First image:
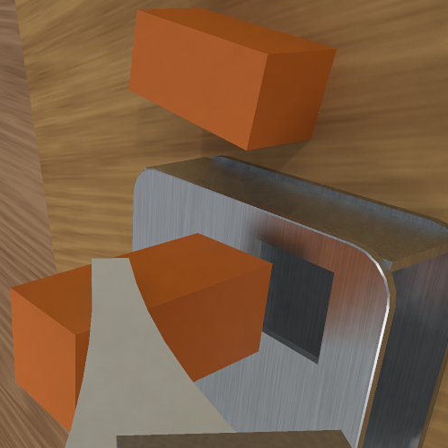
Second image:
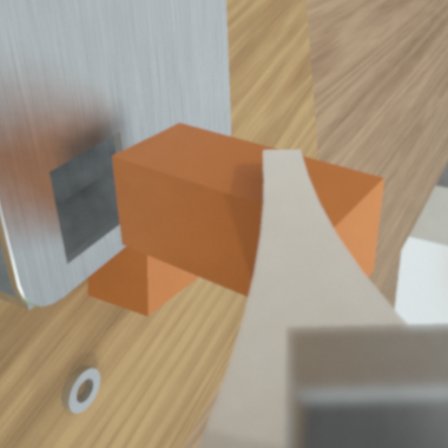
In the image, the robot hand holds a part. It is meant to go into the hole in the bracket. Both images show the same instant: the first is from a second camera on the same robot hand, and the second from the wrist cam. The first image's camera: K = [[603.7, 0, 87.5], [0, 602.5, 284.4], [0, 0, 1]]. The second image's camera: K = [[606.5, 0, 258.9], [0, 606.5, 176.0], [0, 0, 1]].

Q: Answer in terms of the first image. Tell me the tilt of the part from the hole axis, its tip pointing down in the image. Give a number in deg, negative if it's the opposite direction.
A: -3
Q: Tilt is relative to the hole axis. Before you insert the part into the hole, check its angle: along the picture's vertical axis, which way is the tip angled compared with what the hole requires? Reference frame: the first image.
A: Up
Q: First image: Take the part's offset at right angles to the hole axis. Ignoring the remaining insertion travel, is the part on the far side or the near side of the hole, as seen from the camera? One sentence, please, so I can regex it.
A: It is on the far side.
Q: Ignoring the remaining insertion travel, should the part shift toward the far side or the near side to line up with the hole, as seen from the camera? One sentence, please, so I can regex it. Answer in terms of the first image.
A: It should shift toward the near side.
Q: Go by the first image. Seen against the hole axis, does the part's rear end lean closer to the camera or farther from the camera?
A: closer
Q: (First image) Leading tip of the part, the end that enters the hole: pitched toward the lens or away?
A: Away
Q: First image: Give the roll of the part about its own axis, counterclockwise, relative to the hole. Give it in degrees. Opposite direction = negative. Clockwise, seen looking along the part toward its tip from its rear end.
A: -1
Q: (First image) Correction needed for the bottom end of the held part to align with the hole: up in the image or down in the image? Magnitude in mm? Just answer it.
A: down, 8.1 mm
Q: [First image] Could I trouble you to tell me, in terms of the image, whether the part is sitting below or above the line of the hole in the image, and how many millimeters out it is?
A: Above, 8.1 mm
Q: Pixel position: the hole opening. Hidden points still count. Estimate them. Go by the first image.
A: [285, 299]
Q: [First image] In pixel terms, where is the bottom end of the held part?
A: [227, 290]
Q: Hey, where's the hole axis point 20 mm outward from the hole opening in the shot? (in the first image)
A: [235, 316]
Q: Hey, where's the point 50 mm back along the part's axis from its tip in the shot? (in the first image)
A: [99, 339]
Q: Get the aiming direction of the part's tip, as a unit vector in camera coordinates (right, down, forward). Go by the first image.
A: [0.81, -0.25, 0.53]
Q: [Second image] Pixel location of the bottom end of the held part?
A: [151, 182]
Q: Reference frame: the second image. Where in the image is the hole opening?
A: [94, 196]
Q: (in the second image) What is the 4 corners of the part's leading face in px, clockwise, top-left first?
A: [111, 155], [179, 122], [184, 203], [121, 244]
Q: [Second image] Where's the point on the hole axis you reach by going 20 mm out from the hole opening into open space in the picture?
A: [150, 211]
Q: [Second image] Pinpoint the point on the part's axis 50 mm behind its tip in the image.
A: [294, 230]
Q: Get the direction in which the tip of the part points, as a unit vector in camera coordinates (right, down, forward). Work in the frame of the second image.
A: [-0.84, -0.25, 0.48]
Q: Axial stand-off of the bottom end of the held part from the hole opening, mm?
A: 10.3 mm
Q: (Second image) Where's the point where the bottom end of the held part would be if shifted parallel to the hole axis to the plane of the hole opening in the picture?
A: [124, 175]
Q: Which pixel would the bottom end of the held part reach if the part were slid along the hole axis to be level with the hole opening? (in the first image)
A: [252, 283]
